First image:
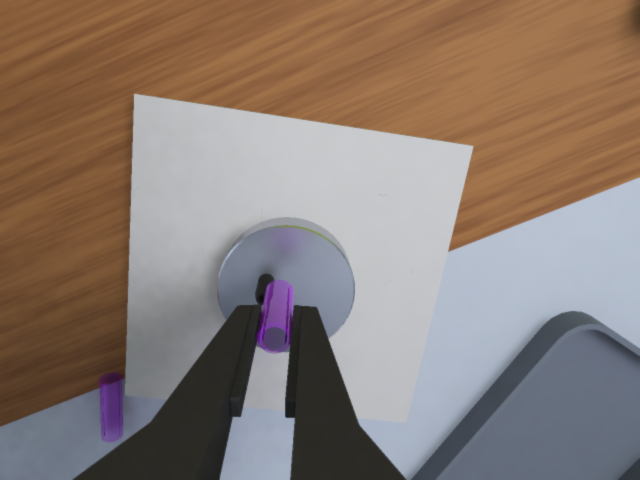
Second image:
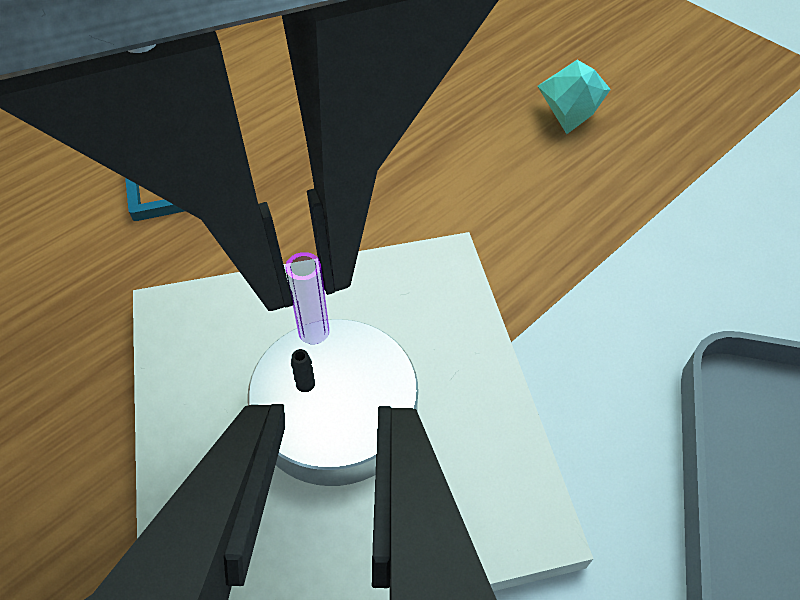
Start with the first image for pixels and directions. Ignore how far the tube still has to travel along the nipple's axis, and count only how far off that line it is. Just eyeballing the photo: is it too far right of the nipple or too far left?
It's too far right.
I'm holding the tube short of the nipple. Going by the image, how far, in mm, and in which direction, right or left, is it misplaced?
5.1 mm, right
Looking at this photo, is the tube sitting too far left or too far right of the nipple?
It's sitting too far right.
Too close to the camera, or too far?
Too close.
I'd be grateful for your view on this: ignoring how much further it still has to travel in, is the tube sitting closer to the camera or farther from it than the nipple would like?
closer
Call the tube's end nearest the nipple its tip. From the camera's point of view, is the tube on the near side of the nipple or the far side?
The near side.
